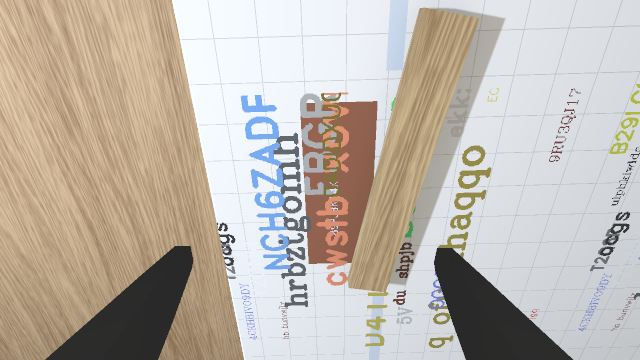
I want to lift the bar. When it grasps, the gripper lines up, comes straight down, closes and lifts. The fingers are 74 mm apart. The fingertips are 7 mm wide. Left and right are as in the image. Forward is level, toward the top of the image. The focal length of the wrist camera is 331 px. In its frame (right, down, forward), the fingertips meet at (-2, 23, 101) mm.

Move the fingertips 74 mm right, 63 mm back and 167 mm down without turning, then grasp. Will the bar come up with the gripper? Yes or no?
Yes

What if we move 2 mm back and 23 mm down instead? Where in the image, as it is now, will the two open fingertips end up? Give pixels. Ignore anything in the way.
(214, 217) and (414, 219)

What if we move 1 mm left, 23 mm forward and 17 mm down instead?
(194, 160) and (427, 163)

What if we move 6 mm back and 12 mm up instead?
(181, 297) and (445, 298)

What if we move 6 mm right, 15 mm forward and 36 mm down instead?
(231, 159) and (426, 162)

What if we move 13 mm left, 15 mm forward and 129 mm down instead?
(236, 102) and (353, 104)

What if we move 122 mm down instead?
(257, 128) and (374, 129)

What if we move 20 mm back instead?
(202, 301) and (426, 302)

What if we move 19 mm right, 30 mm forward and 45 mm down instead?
(266, 114) and (458, 117)
